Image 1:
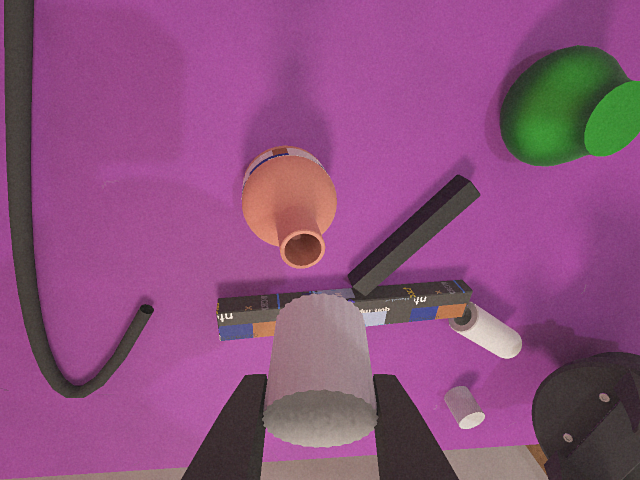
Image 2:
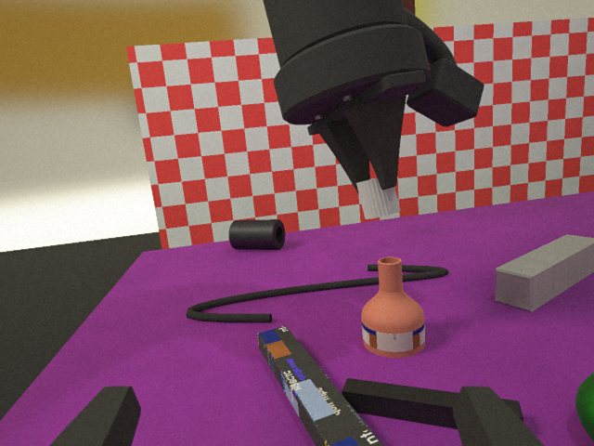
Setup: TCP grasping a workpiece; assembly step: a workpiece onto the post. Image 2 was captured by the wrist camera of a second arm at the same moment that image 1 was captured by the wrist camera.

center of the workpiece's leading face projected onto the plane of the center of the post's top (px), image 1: [302, 258]
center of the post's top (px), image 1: [303, 250]
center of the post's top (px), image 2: [389, 260]
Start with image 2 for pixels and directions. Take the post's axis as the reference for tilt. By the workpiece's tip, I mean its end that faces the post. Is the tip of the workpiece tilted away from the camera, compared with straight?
No
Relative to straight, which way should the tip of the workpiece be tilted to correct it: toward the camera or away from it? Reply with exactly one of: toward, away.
away
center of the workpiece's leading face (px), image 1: [320, 325]
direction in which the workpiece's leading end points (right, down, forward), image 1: [0.00, -0.57, 0.82]
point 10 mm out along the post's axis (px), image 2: [388, 244]
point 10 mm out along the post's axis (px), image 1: [308, 268]
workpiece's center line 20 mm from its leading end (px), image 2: [374, 181]
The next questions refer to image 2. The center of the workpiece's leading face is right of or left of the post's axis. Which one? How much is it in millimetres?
left, 2.6 mm
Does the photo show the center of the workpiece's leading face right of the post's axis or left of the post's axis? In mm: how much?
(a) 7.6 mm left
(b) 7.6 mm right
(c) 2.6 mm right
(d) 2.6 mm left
d
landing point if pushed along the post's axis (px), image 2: [385, 261]
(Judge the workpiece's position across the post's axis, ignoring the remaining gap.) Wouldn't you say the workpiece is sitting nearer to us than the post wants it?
Yes
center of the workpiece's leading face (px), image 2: [382, 214]
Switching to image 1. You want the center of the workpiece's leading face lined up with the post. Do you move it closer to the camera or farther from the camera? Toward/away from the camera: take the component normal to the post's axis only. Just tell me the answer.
closer
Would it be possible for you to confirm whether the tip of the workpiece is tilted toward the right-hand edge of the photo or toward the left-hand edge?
It is tilted toward the right-hand edge.
